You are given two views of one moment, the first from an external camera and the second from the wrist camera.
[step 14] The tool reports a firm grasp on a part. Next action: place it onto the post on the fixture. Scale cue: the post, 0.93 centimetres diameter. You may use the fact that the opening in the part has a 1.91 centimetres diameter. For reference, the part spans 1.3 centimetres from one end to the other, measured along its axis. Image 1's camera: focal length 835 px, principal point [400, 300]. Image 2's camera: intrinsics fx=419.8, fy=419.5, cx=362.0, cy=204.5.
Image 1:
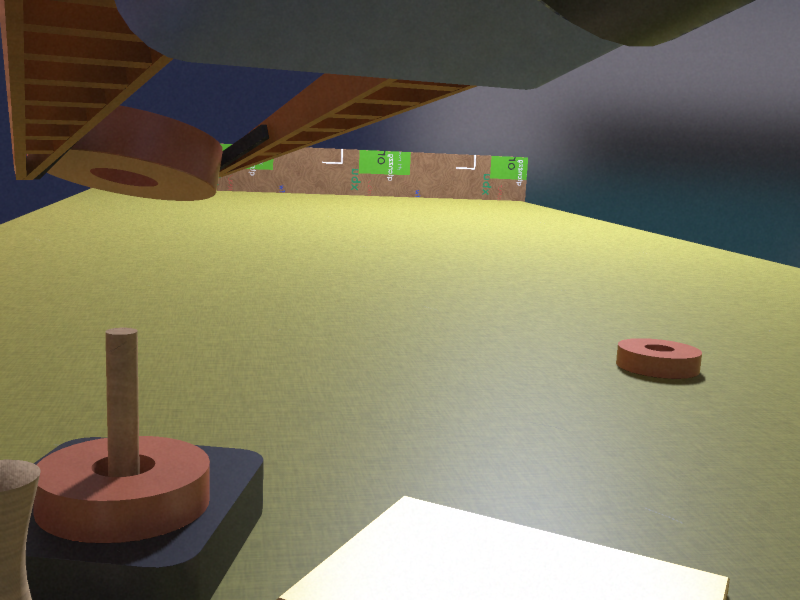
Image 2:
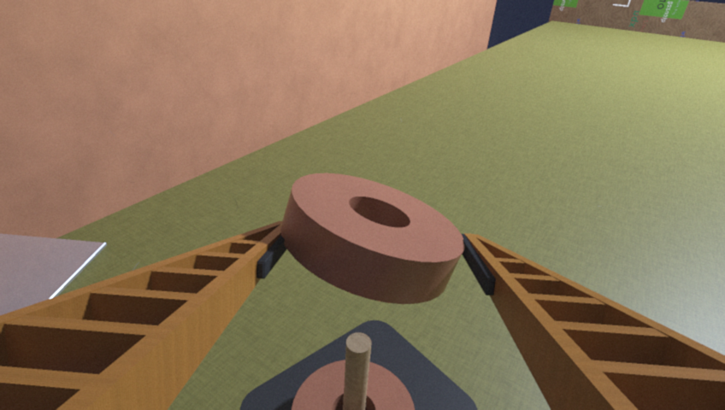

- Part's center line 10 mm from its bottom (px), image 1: [129, 144]
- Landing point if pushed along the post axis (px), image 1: [126, 333]
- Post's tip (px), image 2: [358, 342]
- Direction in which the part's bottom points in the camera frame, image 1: [-0.12, 0.99, -0.11]
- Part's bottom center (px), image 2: [365, 249]
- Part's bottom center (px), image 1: [124, 177]
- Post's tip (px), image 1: [121, 331]
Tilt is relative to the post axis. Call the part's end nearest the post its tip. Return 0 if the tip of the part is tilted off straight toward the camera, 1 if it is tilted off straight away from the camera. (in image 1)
0
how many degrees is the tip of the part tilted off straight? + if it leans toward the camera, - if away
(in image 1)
+15°
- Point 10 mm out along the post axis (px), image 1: [121, 298]
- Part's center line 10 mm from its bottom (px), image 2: [376, 220]
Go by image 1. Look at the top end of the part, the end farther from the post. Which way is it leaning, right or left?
Right
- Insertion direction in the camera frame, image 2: [-0.05, 0.85, 0.52]
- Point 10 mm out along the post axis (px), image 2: [360, 323]
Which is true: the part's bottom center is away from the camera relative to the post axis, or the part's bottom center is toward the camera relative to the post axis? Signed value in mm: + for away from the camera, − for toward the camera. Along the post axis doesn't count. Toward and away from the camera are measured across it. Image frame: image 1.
-4
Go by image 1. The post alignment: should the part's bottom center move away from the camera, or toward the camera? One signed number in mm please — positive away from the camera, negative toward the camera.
4
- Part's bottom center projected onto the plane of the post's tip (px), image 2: [358, 351]
